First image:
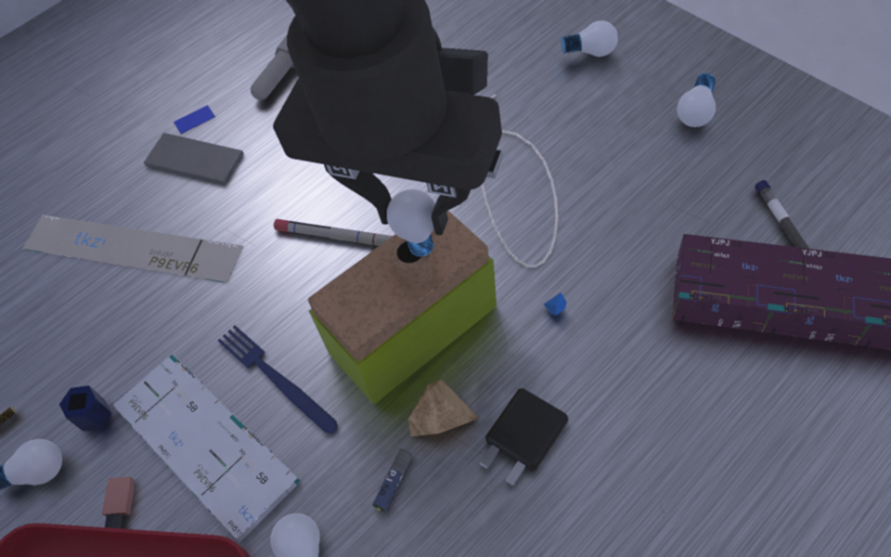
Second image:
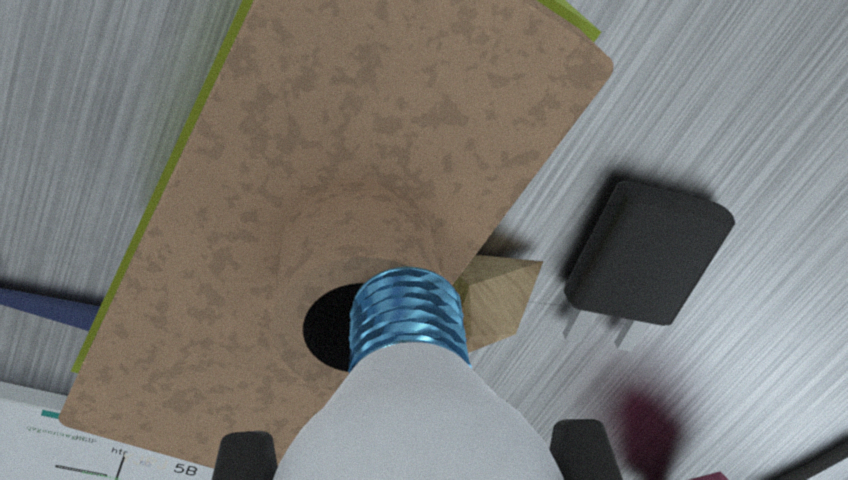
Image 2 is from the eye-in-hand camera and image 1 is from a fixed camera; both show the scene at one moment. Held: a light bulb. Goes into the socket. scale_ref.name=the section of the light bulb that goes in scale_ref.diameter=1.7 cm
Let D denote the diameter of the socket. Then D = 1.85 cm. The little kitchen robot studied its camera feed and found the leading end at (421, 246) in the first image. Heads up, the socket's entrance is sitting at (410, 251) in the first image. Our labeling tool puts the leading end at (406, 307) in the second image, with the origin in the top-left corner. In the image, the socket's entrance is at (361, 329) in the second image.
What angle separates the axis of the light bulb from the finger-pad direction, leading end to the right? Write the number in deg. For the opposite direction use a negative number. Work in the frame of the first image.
0

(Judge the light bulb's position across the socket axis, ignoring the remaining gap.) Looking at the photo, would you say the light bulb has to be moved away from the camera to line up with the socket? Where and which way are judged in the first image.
No

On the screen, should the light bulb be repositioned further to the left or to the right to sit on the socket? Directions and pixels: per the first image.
It should be repositioned further to the left.

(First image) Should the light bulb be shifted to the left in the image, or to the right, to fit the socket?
It should be shifted to the left.

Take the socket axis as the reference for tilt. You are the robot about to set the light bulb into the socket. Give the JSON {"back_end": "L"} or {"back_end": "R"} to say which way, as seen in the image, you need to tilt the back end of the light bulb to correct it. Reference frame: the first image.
{"back_end": "R"}

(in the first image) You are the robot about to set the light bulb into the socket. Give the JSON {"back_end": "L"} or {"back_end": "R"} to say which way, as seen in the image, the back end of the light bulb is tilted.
{"back_end": "L"}

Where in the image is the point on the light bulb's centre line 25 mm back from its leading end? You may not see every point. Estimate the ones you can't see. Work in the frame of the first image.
(415, 225)

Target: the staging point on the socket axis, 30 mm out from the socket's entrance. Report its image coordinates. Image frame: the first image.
(404, 226)

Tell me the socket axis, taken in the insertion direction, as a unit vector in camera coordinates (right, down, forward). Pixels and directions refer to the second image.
[-0.10, -0.54, 0.83]

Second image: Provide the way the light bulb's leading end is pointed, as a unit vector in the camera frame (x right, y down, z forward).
[-0.06, -0.56, 0.83]

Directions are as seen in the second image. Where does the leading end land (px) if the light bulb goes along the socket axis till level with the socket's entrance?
(405, 301)

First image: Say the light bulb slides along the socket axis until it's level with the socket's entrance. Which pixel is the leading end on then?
(422, 248)
